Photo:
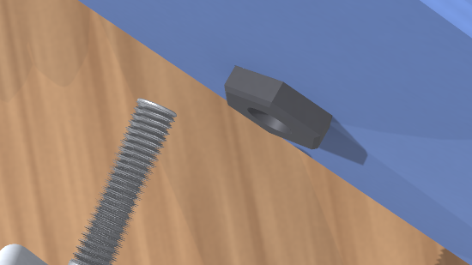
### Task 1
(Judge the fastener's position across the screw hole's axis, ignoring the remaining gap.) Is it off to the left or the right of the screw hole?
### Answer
left
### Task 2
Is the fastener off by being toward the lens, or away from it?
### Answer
Away from the lens, 1.4 mm.
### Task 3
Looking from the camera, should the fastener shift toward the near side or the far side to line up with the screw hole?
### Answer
Near side
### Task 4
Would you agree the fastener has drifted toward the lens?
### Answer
No
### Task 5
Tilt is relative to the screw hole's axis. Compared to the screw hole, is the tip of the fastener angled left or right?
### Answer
Left.
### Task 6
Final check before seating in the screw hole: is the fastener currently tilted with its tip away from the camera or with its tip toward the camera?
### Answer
It is tilted with its tip 4° toward the camera.
